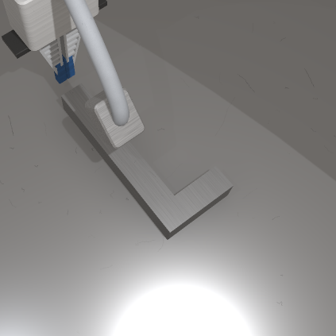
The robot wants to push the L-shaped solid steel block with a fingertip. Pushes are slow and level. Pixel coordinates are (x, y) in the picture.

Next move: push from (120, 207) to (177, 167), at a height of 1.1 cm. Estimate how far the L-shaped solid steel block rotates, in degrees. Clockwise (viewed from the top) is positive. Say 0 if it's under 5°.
-33
